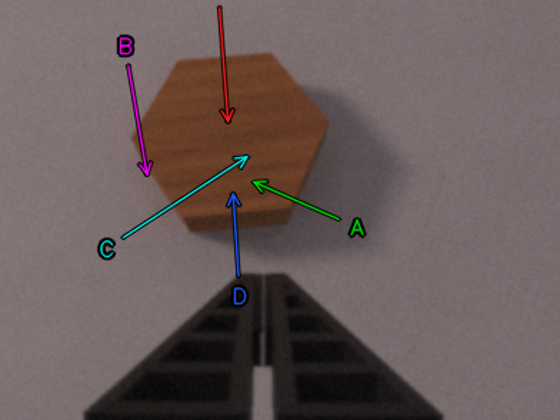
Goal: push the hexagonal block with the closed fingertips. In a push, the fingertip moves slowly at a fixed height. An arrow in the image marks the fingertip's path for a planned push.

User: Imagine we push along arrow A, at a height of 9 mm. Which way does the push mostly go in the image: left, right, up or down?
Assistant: left

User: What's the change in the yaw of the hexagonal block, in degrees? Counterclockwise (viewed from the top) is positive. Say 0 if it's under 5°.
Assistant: -15
